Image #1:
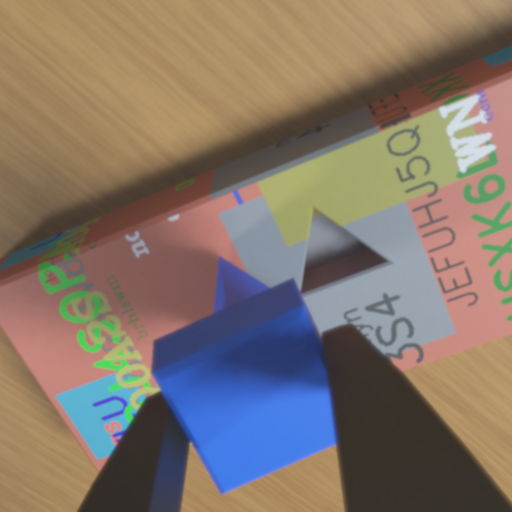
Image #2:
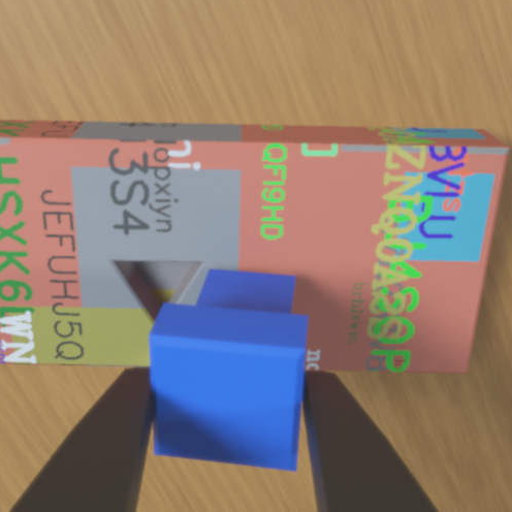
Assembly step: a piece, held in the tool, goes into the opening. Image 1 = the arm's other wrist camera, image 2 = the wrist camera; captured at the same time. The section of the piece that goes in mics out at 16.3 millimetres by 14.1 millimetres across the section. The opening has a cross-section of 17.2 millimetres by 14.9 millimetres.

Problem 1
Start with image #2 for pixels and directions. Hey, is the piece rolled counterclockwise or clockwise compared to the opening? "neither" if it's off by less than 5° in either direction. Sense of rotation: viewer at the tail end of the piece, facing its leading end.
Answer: neither
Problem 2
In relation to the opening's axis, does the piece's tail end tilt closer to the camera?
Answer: No
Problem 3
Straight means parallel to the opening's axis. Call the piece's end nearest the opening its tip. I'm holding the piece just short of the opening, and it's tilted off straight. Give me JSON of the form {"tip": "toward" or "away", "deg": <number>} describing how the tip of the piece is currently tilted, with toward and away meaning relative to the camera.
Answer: {"tip": "toward", "deg": 2}
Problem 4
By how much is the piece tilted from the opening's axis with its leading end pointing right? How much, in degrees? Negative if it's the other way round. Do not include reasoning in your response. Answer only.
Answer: 7
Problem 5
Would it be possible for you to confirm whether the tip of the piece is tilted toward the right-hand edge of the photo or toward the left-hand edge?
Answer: It is tilted toward the right-hand edge.
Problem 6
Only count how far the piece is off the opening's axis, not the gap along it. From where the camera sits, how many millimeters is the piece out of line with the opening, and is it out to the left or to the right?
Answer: 18.0 mm, to the right
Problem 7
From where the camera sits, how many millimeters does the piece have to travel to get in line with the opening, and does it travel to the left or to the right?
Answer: 18.0 mm, to the left
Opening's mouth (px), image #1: (334, 256)
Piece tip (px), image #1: (241, 299)
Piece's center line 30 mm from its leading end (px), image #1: (258, 391)
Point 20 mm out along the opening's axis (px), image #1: (346, 315)
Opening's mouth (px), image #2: (157, 285)
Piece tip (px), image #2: (251, 294)
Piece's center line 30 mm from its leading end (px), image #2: (228, 392)
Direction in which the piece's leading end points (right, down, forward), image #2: [0.15, -0.41, 0.90]
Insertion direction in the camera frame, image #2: [0.01, -0.39, 0.92]
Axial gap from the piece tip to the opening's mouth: 2.6 mm
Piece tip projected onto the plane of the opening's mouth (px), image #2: (251, 287)
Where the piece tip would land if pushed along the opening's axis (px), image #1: (241, 292)
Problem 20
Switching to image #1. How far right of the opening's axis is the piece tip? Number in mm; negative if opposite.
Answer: -17.1
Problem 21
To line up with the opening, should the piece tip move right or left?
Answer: Right
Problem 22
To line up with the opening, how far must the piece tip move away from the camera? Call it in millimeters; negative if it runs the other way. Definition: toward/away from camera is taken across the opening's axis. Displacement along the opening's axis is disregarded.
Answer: -6.1
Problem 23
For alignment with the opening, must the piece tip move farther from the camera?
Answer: No
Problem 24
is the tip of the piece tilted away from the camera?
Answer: yes
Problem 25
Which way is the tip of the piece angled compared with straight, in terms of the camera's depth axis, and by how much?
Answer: Away from the camera, 4°
